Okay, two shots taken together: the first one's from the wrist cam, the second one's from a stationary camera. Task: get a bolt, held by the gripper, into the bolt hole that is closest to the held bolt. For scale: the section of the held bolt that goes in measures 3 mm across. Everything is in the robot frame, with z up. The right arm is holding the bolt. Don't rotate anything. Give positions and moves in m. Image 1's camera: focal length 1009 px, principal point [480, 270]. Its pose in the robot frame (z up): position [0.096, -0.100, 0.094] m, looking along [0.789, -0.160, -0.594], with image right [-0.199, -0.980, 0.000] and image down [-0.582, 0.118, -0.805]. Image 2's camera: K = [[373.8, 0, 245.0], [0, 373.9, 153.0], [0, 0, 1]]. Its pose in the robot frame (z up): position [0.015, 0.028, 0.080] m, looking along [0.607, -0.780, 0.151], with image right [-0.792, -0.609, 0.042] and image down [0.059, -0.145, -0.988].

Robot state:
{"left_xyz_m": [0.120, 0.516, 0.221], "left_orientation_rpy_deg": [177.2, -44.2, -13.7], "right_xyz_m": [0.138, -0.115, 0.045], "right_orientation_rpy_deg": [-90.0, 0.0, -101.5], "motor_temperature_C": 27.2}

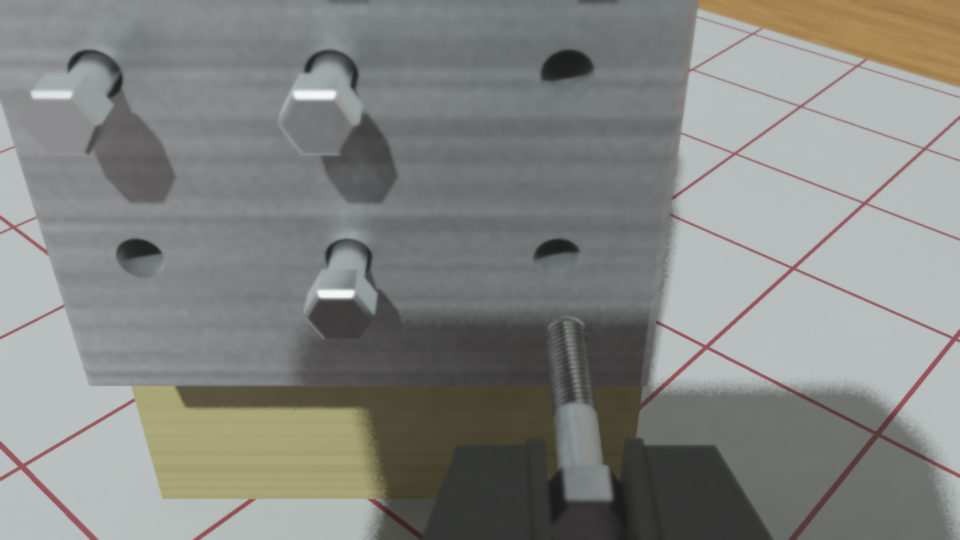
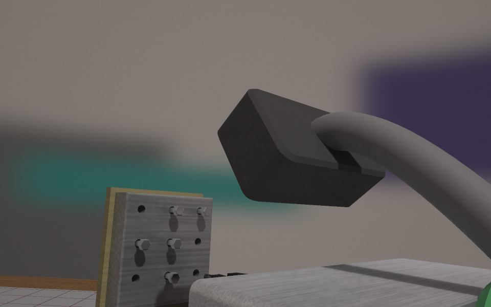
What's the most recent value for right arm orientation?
[-90.0, 0.0, -101.5]
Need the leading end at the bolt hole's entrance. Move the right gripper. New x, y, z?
[0.147, -0.117, 0.045]
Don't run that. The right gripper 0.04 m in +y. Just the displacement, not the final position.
[0.000, 0.040, 0.000]
